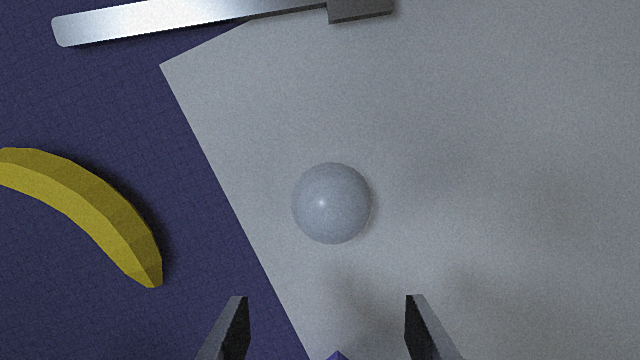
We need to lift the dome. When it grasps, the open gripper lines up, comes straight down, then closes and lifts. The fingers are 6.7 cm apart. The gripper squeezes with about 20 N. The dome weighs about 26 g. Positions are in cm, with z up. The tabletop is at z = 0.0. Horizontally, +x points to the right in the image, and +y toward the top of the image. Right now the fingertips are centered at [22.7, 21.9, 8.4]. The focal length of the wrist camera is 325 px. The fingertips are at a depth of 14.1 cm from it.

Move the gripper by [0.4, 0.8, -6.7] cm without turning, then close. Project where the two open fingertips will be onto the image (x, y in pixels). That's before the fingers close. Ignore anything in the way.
[279, 239] and [386, 237]

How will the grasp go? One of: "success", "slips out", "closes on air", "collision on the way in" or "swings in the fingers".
slips out

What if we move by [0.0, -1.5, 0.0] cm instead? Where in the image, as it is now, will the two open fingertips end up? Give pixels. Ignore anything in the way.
[251, 347] and [402, 346]

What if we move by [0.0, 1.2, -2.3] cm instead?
[258, 267] and [394, 265]

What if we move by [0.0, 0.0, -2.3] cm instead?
[259, 288] and [393, 287]
